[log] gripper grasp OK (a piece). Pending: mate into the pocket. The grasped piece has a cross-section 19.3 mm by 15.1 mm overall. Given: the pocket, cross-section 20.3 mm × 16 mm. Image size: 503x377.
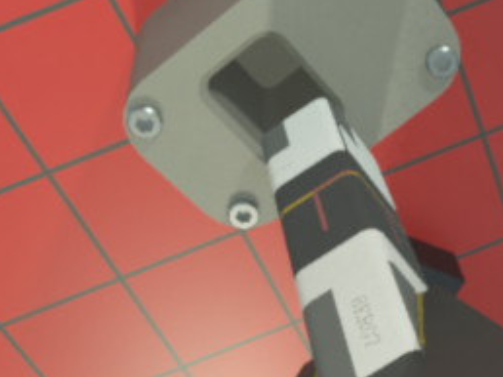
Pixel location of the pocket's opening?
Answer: (273, 102)

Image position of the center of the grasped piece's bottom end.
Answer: (319, 151)

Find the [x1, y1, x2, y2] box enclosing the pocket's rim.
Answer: [199, 32, 343, 166]

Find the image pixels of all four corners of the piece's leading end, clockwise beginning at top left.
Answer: (261, 138), (323, 97), (374, 164), (316, 202)

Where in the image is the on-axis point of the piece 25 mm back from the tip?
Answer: (345, 228)

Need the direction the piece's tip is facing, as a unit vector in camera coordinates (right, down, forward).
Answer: [-0.28, -0.60, 0.75]

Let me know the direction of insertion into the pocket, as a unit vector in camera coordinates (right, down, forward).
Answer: [-0.23, -0.55, 0.80]

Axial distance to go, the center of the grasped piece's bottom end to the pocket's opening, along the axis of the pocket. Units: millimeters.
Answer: 2 mm

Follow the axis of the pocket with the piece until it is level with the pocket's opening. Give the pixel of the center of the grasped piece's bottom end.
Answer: (318, 147)

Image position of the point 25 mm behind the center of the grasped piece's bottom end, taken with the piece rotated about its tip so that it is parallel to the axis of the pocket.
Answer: (335, 220)

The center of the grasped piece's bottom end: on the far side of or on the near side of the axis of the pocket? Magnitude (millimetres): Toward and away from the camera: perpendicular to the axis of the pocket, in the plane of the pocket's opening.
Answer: Far side, 10 mm

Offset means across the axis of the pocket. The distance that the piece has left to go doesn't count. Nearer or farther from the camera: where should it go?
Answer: nearer

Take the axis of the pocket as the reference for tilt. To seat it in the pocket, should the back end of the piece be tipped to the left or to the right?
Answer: left

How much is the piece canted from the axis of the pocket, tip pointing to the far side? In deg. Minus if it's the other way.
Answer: -4

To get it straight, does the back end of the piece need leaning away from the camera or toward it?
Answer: Toward the camera

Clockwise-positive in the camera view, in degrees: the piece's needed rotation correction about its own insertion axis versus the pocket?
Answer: -5°
